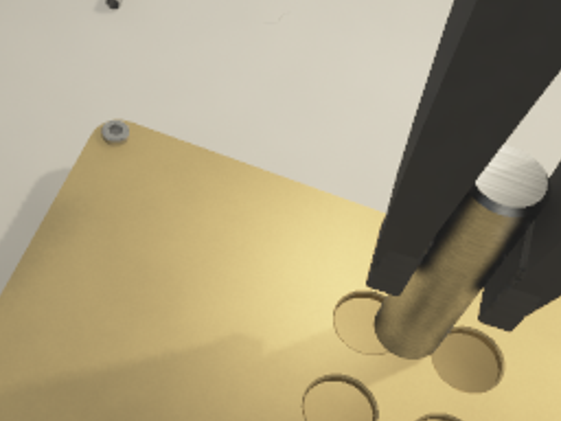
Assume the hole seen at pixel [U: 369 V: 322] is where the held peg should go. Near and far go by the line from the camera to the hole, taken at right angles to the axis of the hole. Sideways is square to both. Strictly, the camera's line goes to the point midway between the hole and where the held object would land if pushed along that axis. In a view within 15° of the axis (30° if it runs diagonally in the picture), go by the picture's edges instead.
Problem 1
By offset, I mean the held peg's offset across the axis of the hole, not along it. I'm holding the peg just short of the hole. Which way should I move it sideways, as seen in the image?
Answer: Left.
